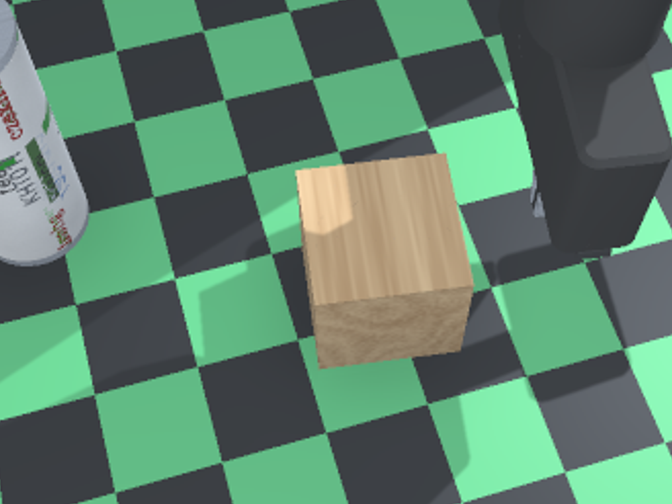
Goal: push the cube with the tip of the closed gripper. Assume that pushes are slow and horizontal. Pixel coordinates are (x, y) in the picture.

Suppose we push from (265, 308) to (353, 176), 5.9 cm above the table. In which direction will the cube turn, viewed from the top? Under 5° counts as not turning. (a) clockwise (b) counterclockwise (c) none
a
